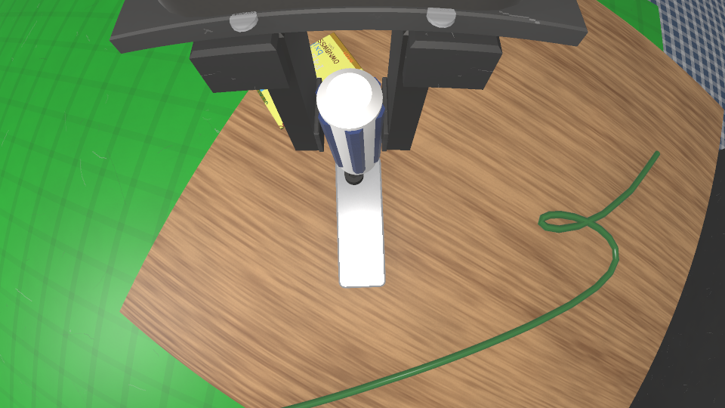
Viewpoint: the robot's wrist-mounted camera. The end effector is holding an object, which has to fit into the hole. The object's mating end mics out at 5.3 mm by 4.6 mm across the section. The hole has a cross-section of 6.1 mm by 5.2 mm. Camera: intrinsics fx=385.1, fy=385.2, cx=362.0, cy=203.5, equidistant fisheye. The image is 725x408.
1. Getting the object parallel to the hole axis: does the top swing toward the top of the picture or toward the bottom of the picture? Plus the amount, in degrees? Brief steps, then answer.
Tip at [359, 171]
50 mm back along its center line: [356, 146]
If it were straight, that would be at [358, 144]
The difference has a component of 2.3 px toward the bottom of the picture
At about 2.36 px/mm, that's 2.3 / 2.36 = 1.0 mm
Its top leans asin(1.0 / 50) = 1° that way, so its tip points toward the top of the picture
So: Up, 1°

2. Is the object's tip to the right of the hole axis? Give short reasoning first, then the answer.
Tip at [359, 171], hole at [353, 172]
Gap along the axis ≈ 0.2 mm
Pushed straight in, it lands at [359, 172]
Its miss has a component of 5.5 px to the right
Scale that way ≈ 1.88 px/mm
Offset = 5.5 / 1.88 = 2.9 mm
So: Yes

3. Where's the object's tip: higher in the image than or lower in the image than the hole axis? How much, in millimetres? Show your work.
Tip at [359, 171], hole at [353, 172]
Gap along the axis ≈ 0.2 mm
Pushed straight in, it lands at [359, 172]
Its miss has a component of 0.9 px toward the top of the picture
Scale that way ≈ 1.84 px/mm
Offset = 0.9 / 1.84 = 0.5 mm
So: Higher, 0.5 mm

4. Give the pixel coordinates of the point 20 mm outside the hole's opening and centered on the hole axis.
[352, 163]

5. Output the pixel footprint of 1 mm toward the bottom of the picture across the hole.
1.8

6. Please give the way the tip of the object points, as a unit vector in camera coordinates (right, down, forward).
[0.02, 0.12, 0.99]

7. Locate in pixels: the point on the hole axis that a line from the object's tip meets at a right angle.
[353, 172]
